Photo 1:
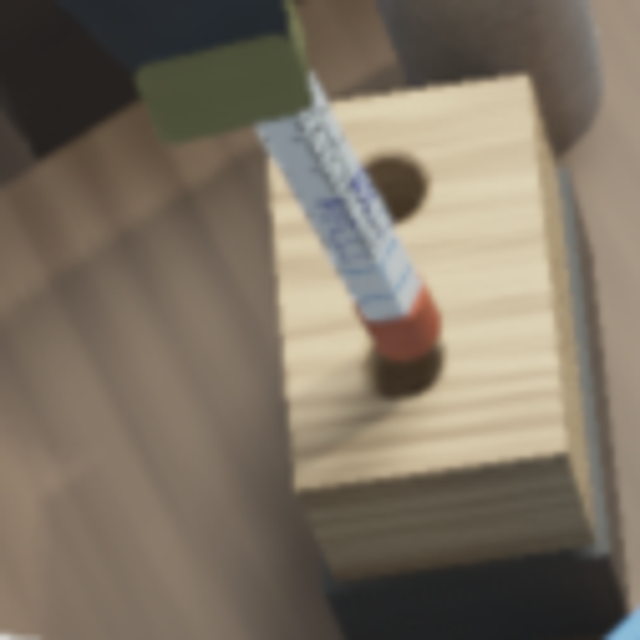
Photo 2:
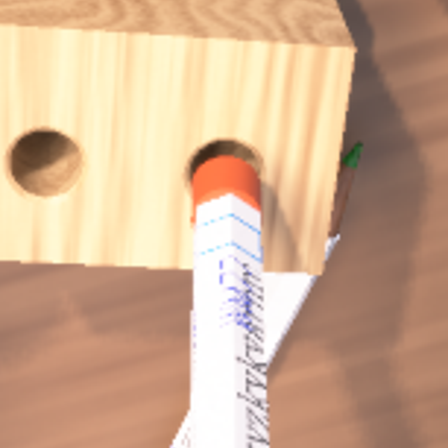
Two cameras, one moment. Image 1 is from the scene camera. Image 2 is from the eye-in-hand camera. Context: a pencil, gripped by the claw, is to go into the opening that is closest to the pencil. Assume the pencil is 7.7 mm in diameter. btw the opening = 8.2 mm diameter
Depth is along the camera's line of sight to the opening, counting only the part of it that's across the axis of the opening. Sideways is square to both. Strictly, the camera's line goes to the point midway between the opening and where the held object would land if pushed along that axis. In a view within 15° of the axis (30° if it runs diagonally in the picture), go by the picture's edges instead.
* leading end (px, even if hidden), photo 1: (409, 332)
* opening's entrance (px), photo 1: (402, 360)
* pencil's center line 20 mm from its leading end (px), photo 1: (354, 232)
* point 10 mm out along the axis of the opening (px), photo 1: (386, 317)
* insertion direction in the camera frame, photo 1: [0.05, 0.41, 0.91]
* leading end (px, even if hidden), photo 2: (226, 182)
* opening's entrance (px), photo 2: (225, 175)
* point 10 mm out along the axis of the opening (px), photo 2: (233, 215)
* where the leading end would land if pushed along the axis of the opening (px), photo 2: (222, 163)
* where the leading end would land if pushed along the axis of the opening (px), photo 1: (417, 354)
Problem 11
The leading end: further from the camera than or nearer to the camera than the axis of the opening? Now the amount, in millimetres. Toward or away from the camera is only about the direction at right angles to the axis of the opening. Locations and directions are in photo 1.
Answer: 0.1 mm further
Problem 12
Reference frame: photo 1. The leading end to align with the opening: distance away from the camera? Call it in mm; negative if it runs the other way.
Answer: -0.1
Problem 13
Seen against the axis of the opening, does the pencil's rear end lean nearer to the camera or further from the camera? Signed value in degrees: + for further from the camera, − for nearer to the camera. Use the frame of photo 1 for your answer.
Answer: 6
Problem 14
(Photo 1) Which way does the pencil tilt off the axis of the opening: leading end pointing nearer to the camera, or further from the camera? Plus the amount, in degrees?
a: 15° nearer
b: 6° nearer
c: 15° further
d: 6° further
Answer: b
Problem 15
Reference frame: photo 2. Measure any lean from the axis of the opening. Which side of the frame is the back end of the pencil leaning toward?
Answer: Left
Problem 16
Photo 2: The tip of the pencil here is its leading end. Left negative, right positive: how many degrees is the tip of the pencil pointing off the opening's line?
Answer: 6°
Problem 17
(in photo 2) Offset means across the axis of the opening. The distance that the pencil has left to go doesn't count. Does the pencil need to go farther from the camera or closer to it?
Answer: Farther from the camera, by 1.6 mm.
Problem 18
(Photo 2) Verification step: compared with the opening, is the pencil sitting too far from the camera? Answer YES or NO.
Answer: NO
